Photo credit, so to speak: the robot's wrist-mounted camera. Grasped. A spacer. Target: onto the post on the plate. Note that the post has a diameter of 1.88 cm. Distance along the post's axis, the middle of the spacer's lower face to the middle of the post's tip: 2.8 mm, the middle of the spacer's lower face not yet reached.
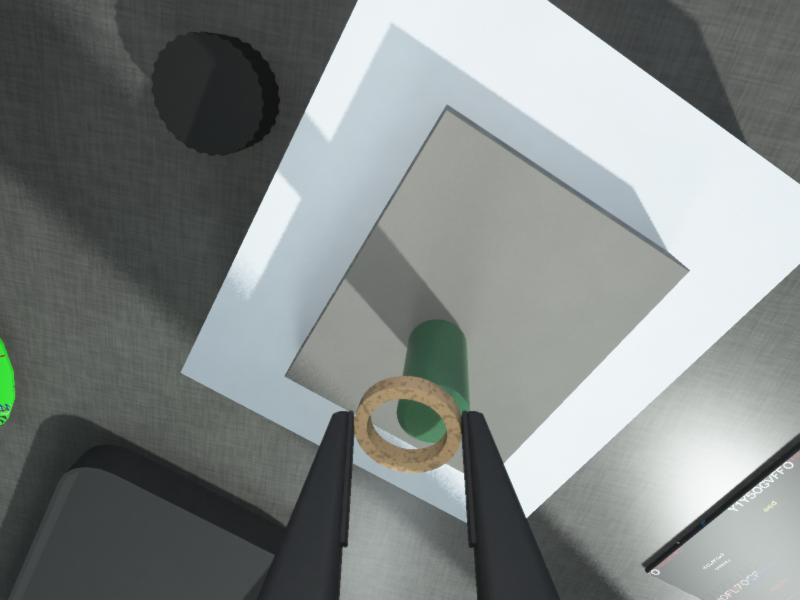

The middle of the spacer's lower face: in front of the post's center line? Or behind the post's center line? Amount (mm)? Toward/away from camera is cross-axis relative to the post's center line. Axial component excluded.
in front, 1.8 mm
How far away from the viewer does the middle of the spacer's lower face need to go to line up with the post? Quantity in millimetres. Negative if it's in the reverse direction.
+1.8
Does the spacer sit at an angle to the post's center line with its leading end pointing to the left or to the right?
right
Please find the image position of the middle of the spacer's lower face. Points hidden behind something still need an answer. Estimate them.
x=409, y=418
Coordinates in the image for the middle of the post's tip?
x=432, y=419
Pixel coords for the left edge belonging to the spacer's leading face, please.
x=358, y=411
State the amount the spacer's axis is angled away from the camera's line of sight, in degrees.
40°
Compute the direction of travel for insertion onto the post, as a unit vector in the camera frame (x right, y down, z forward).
[0.10, -0.42, 0.90]
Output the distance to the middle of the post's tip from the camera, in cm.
12.8 cm
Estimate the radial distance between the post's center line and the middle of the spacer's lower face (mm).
6.2 mm
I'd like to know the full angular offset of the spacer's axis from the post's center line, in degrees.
3°
